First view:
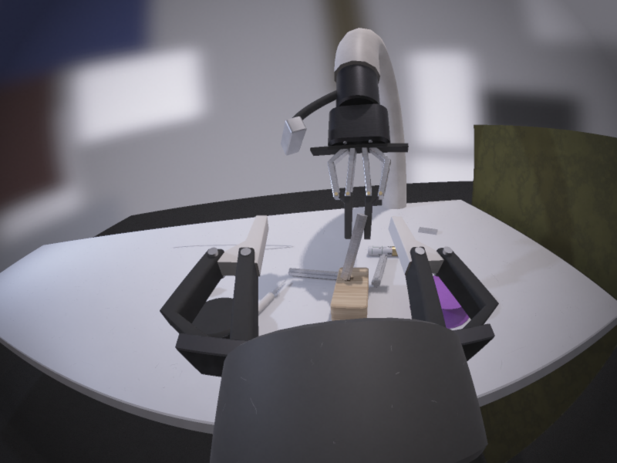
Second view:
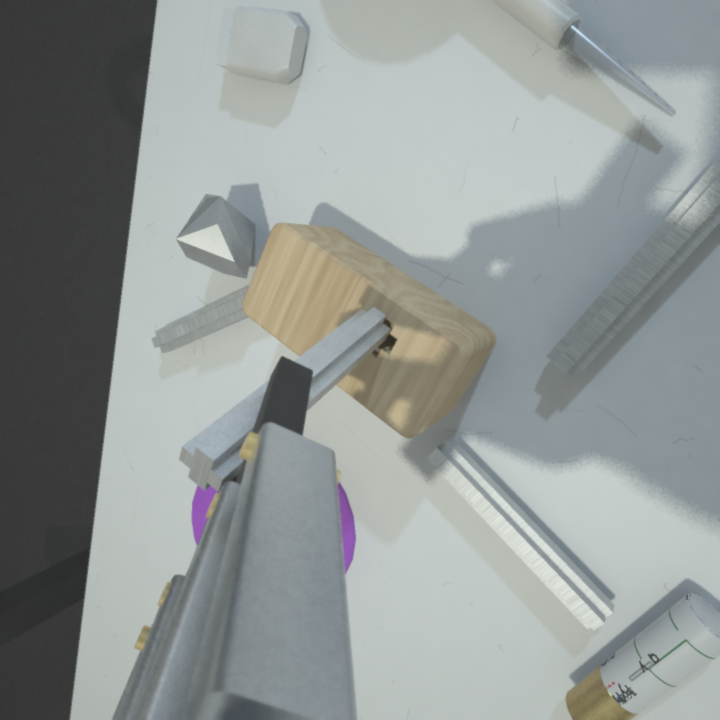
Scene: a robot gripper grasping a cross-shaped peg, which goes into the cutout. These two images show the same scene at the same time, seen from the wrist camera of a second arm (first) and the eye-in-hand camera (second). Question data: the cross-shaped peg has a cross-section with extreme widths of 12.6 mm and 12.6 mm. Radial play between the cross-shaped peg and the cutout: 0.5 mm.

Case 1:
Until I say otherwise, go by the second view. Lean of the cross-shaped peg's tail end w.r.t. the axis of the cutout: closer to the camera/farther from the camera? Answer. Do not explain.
Farther

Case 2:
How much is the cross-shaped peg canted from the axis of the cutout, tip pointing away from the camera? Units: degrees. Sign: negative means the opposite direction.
-6

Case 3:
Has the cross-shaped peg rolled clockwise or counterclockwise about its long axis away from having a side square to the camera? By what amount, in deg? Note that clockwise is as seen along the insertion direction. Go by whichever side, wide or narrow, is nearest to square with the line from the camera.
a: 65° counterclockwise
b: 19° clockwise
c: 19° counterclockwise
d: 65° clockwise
c

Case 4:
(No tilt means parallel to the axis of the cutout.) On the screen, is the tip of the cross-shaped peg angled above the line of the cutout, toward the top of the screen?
Yes

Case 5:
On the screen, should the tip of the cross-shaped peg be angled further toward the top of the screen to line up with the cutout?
No

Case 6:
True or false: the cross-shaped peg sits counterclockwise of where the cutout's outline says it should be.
False.

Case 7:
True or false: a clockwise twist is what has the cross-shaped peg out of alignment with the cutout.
True

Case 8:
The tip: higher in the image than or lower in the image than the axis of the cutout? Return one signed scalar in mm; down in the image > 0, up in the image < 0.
-4.5

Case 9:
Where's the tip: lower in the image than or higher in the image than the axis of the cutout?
Higher
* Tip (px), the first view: x=345, y=277
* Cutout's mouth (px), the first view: x=348, y=278
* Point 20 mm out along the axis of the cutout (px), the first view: x=347, y=265
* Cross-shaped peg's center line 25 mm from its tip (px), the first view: x=350, y=260
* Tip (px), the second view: x=373, y=324
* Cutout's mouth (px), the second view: x=377, y=336
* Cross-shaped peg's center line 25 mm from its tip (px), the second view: x=336, y=355
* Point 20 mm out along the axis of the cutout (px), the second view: x=349, y=343
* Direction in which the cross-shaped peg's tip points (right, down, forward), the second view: [0.49, -0.44, 0.75]
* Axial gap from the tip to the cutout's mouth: 2.2 mm
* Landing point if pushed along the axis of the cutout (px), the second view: x=376, y=323
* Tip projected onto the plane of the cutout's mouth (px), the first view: x=345, y=279
